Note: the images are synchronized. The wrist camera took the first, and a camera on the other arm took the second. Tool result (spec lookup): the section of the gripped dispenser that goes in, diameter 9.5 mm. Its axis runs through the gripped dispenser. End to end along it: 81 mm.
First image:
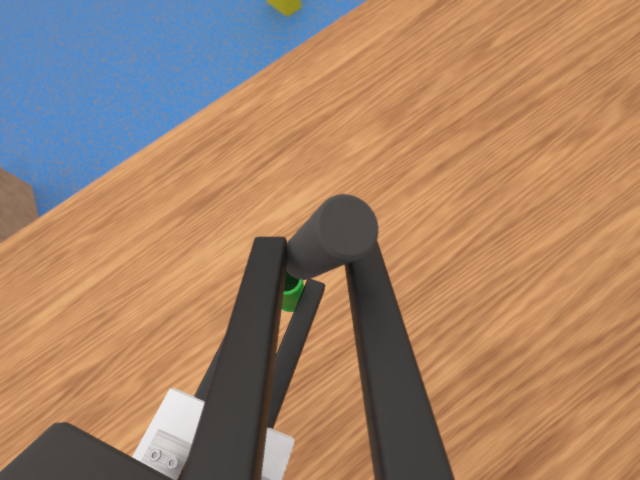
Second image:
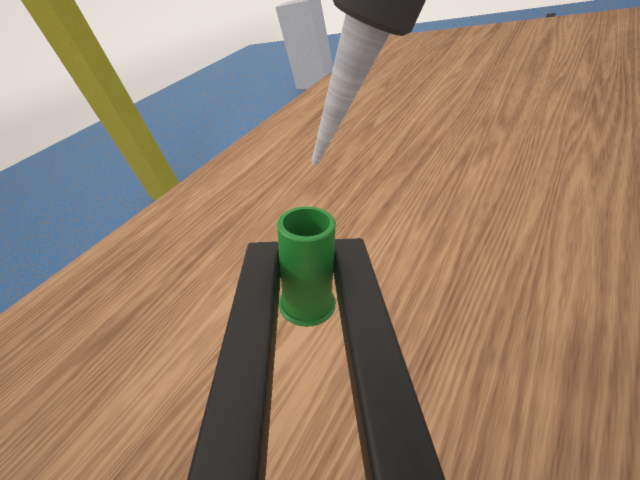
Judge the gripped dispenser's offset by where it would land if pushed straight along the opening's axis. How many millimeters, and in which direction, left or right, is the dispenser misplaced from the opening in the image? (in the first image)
1.5 mm, right
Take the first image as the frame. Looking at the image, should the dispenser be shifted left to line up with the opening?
Yes
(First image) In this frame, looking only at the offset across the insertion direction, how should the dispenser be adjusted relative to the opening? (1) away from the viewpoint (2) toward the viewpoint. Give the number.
1
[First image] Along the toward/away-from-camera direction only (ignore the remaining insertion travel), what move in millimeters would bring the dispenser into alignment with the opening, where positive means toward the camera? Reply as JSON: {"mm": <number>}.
{"mm": -1.9}
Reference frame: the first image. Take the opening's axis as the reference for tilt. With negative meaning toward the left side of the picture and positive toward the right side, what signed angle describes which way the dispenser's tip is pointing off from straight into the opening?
-12°
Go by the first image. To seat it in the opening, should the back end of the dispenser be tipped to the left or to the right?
left
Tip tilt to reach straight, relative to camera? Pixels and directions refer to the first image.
15° toward the camera.
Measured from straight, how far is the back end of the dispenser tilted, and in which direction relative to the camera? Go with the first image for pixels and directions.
15°, toward the camera
